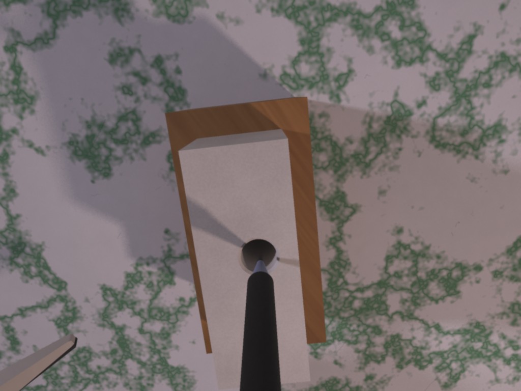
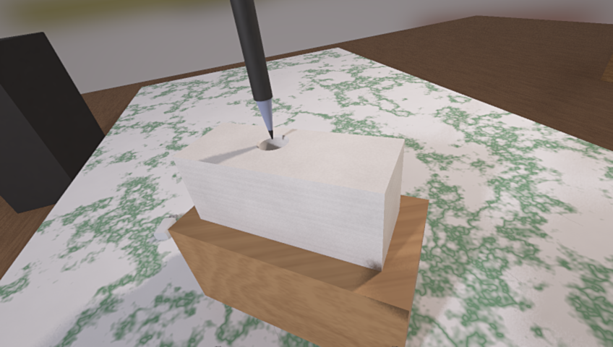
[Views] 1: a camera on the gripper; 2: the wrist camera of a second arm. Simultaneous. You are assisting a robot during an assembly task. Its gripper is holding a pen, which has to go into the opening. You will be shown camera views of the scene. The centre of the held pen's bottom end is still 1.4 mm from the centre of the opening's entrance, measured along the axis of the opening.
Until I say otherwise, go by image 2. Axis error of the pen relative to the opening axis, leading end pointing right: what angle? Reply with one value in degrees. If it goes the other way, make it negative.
0

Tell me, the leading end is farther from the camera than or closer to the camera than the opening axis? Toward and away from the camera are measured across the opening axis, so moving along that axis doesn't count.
farther

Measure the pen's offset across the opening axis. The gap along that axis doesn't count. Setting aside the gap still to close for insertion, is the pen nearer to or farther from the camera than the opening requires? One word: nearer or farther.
farther

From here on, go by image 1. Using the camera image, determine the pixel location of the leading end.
[260, 257]

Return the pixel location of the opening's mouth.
[258, 257]

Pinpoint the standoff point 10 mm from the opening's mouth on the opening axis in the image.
[258, 268]

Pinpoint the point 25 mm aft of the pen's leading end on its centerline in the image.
[260, 290]

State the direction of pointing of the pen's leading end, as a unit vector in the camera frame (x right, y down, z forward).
[0.00, -0.25, 0.97]

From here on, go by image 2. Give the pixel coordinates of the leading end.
[272, 139]

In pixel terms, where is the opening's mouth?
[272, 142]

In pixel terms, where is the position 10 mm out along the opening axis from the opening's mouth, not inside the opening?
[268, 123]

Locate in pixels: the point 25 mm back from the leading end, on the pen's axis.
[260, 87]

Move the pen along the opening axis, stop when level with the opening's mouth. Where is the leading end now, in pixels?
[272, 141]

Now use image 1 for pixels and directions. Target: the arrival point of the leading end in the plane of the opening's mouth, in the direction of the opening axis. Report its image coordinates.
[260, 256]
